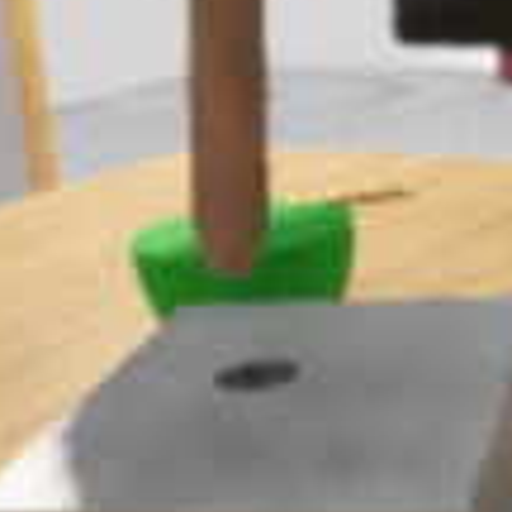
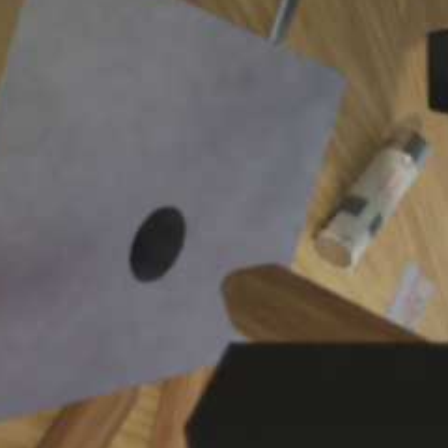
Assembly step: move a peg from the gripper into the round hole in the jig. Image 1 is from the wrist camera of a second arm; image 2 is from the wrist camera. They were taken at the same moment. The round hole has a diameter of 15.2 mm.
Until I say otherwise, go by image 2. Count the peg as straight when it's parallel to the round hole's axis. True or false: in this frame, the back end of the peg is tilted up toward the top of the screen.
False
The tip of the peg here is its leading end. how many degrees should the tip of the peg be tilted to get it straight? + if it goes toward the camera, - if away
+20.2°
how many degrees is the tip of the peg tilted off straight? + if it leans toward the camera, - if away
-20.2°
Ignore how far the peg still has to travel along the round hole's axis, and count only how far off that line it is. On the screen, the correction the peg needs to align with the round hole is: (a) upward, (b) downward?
(a) upward
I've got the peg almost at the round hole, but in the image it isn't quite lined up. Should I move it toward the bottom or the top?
top
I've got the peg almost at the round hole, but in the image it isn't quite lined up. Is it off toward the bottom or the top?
bottom
